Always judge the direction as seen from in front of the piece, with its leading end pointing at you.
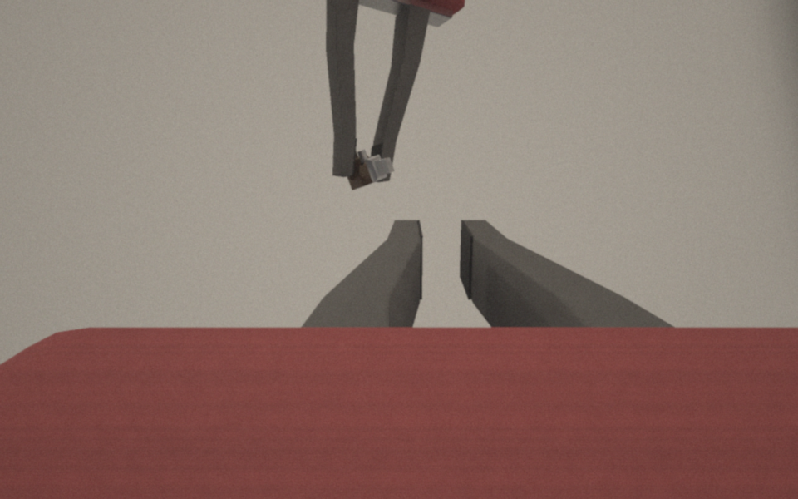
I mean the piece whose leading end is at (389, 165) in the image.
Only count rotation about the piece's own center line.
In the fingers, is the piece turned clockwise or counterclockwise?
Counterclockwise
